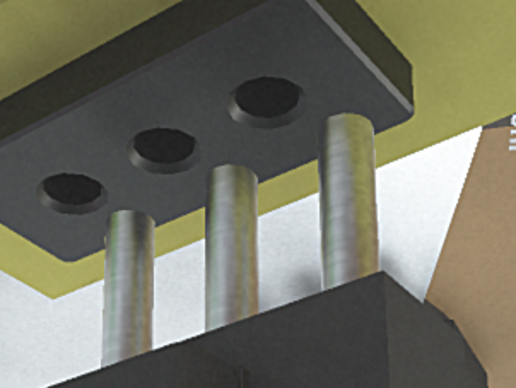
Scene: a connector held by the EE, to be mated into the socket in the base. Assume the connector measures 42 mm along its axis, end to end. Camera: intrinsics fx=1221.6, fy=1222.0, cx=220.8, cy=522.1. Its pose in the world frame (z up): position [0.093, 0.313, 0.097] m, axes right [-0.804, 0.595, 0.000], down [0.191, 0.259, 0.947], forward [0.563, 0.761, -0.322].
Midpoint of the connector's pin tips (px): [231, 180]
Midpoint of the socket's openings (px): [164, 151]
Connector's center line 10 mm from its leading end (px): [231, 277]
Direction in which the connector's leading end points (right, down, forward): [0.00, -0.95, 0.32]
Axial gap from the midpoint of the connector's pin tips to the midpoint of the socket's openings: 6.4 mm
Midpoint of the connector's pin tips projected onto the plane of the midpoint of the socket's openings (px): [231, 120]
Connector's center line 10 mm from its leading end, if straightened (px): [231, 277]
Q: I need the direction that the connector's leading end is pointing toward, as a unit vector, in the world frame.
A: [0.00, 0.00, -1.00]
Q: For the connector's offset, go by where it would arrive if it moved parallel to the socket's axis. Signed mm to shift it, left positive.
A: 6.3 mm
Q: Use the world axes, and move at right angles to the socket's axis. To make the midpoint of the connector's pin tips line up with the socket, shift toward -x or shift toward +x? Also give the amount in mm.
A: 8.0 mm +x
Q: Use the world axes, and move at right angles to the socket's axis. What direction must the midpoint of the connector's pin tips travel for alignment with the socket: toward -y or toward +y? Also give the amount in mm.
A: 0.0 mm
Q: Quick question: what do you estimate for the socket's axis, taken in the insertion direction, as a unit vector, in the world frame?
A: [0.00, 0.00, -1.00]
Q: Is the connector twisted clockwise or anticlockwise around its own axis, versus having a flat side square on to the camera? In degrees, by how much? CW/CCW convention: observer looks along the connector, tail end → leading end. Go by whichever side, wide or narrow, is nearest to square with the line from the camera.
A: 36° anticlockwise
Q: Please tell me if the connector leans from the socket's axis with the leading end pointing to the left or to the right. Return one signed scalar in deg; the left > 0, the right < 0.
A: 0
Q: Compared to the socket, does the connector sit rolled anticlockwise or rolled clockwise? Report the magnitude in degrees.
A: 0°
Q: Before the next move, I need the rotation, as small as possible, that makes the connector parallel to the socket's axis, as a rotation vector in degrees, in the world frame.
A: [0, 0, 0]
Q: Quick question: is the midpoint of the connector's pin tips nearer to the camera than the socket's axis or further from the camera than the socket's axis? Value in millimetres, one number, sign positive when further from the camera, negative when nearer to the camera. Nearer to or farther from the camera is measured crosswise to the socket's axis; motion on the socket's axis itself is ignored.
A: -4.9
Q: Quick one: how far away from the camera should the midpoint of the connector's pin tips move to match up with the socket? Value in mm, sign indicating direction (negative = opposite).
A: 4.9
